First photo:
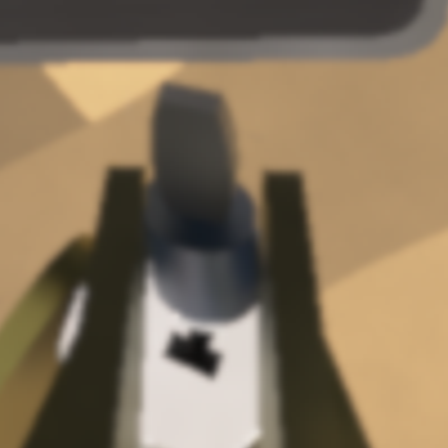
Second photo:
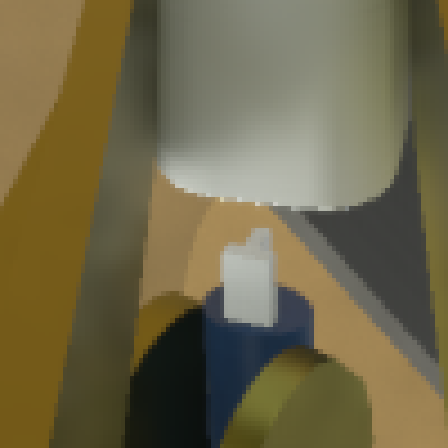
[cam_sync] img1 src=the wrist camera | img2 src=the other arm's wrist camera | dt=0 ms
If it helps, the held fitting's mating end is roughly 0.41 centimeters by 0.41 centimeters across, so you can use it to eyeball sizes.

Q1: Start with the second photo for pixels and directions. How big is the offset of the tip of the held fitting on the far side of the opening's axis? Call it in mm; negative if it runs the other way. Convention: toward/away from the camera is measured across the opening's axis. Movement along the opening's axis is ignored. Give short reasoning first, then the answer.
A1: The second photo: tip at (254, 242), opening at (260, 136)
The first photo: tip at (207, 305), opening at (199, 339)
Let g be the gap along the axis, d the offset away from the second photo's camera, and s the offset to the right in the second photo
s ≈ -0.5 mm
In the second photo it looks 7.6 mm out along the axis: 0.88 g - 0.48 d = 7.6
In the first photo it looks 2.6 mm out along the axis: 0.27 g + 0.8 d + 0.53 s = 2.6
Solving: g = 8.9 mm, d = 0.6 mm
Answer: 0.6

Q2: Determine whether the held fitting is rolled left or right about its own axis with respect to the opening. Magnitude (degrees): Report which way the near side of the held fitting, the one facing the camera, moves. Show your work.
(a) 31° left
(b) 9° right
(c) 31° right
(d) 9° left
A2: Across its tip, its midline runs from (230, 238) to (277, 246)
Matched to the opening, that would run from (229, 240) to (278, 244)
So it's rolled about 9° left
Answer: d

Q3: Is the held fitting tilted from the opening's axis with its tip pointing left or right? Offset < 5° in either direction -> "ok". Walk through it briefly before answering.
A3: Tip at (254, 242)
10 mm back along its center line: (260, 365)
If it were straight, that would be at (253, 366)
The difference has a component of 6.7 px right
At about 12.22 px/mm, that's 6.7 / 12.22 = 0.5 mm
Its tail end leans asin(0.5 / 10) = 3° that way, so its tip points left
Answer: ok

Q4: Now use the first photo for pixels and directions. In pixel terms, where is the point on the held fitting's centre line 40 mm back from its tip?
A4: (189, 101)

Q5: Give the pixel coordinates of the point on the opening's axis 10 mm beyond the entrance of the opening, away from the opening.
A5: (199, 304)

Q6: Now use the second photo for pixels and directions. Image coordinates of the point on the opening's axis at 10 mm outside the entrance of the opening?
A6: (259, 260)

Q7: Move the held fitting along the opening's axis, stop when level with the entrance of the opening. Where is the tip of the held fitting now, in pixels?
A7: (254, 132)

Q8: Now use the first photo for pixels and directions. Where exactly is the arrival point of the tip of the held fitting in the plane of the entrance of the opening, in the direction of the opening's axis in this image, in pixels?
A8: (207, 337)
